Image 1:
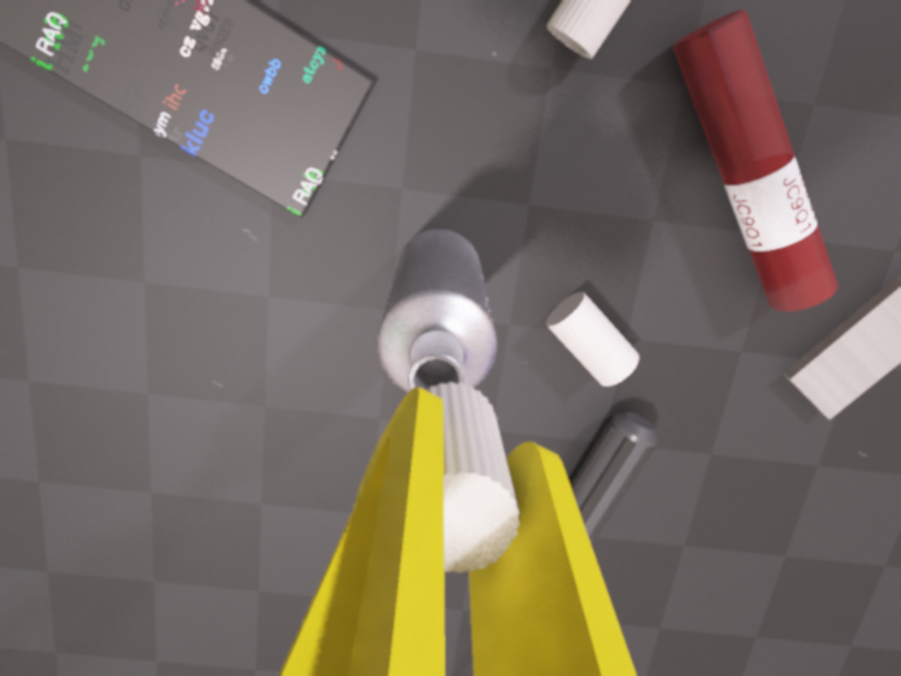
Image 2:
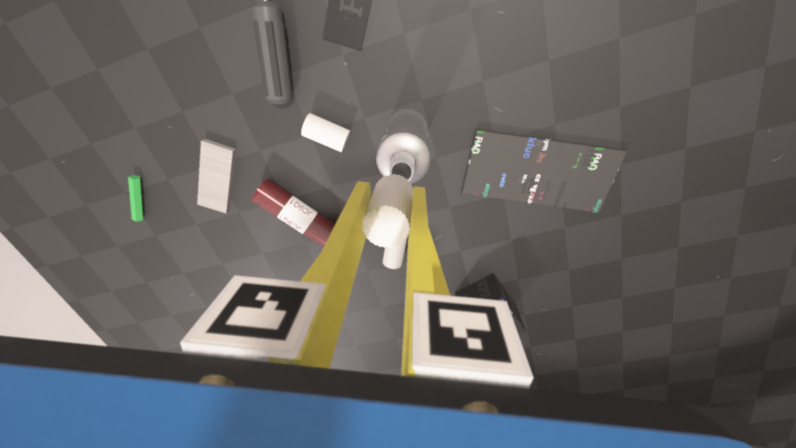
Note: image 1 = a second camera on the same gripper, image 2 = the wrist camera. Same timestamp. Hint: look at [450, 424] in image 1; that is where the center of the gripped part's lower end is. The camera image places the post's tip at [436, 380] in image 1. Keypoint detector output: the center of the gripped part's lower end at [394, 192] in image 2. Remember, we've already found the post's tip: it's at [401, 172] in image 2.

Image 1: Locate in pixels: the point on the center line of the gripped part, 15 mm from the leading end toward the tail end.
[455, 471]

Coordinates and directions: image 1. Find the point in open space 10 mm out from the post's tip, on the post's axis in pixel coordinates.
[435, 402]

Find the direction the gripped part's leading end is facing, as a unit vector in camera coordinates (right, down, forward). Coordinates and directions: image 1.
[-0.05, -0.34, 0.94]

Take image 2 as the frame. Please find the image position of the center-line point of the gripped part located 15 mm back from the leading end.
[389, 209]

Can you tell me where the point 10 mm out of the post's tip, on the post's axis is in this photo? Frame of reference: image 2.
[400, 180]

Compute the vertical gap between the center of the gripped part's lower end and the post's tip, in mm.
19.7

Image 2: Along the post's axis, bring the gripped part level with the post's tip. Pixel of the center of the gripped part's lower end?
[396, 175]

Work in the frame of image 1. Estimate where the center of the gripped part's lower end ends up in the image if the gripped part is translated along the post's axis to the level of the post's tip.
[449, 377]

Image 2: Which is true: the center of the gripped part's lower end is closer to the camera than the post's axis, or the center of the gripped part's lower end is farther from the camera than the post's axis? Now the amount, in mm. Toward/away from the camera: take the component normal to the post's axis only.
1.9 mm farther

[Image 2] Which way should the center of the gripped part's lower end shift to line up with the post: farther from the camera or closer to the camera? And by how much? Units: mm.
1.9 mm closer

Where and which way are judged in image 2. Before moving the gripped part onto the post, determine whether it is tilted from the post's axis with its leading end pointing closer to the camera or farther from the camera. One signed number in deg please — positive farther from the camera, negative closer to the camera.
-1.2

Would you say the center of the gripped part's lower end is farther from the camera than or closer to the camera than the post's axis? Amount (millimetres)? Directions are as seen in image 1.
0.6 mm closer

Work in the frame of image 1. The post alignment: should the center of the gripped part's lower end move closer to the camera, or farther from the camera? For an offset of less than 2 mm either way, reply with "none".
none
